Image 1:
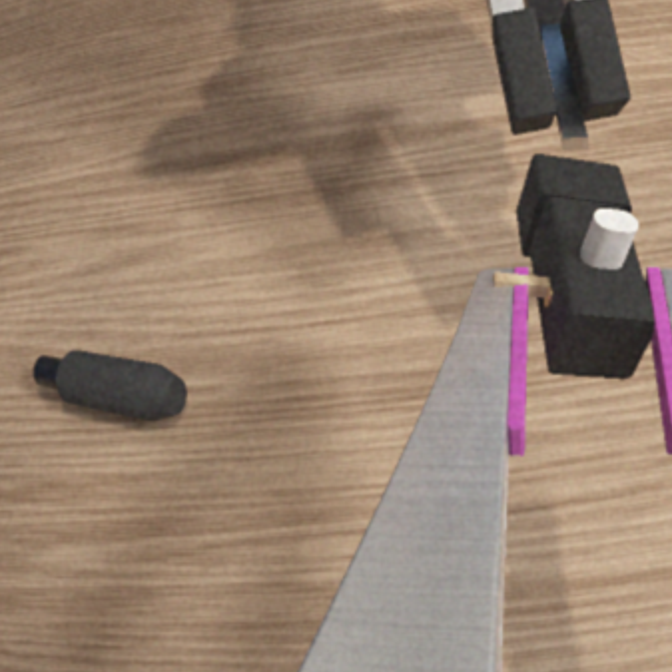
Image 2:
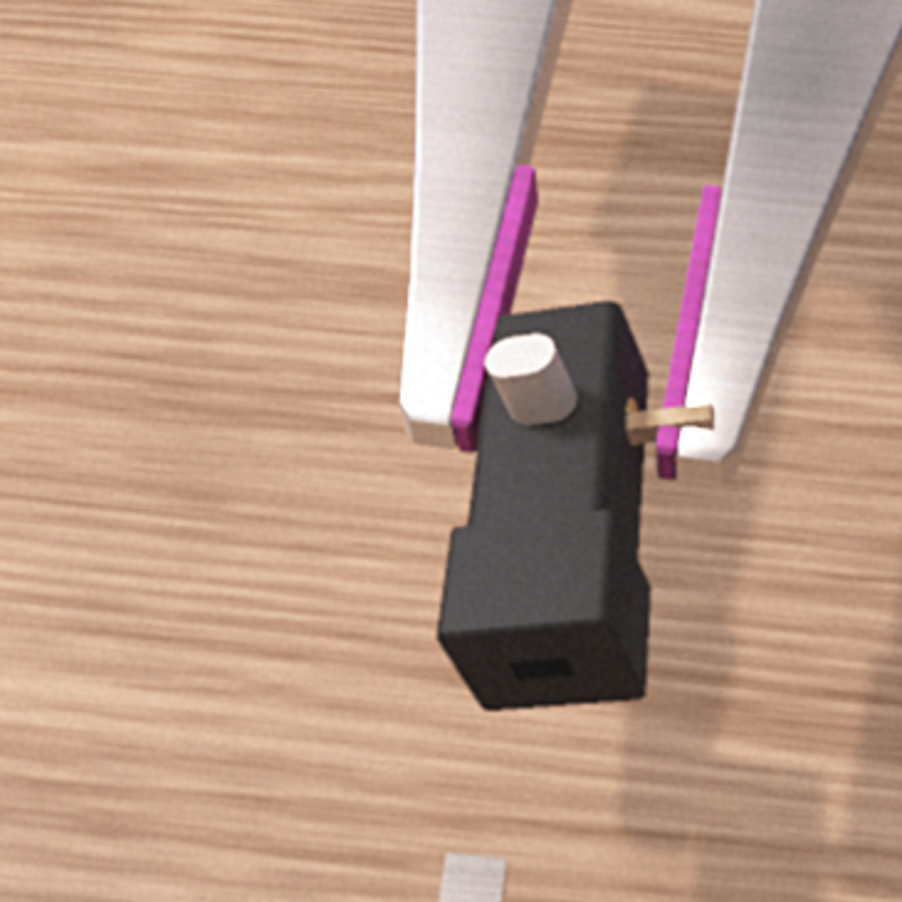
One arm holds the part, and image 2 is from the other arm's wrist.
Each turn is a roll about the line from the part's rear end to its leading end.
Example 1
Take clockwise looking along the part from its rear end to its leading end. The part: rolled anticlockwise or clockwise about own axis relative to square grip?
Clockwise
